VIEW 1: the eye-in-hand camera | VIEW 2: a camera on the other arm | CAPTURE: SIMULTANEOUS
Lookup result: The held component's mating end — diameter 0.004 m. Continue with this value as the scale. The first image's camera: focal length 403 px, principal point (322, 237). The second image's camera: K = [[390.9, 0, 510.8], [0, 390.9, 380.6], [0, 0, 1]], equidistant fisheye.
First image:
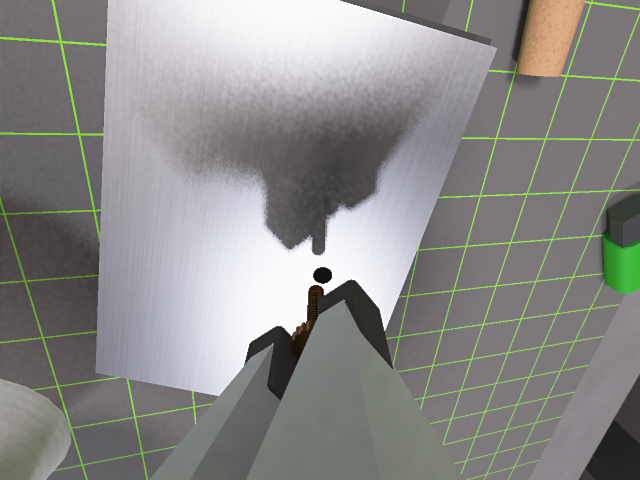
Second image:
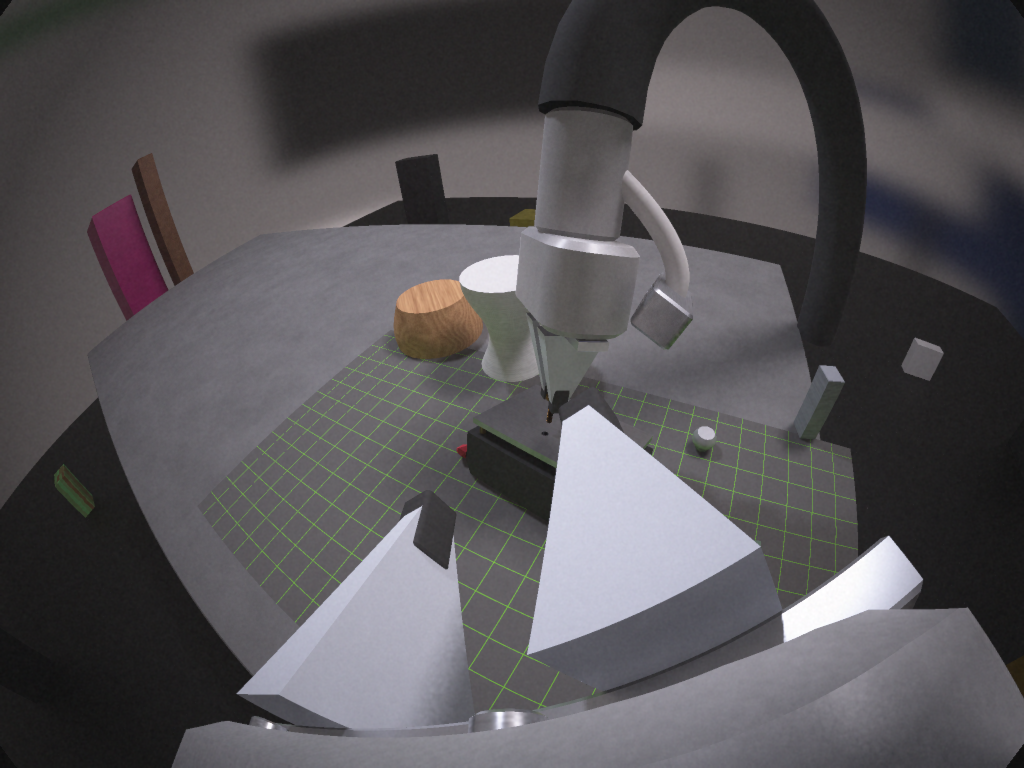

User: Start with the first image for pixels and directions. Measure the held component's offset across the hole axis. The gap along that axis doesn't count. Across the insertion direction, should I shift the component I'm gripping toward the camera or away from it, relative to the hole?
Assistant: I should shift it away from the camera.

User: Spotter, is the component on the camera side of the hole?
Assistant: Yes

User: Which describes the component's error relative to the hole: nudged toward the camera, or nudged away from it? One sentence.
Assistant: It's nudged toward the camera.

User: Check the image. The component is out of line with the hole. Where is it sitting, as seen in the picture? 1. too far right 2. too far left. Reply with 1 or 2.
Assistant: 2

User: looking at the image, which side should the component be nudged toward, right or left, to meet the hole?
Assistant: right

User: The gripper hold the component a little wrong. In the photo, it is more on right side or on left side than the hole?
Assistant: Left side
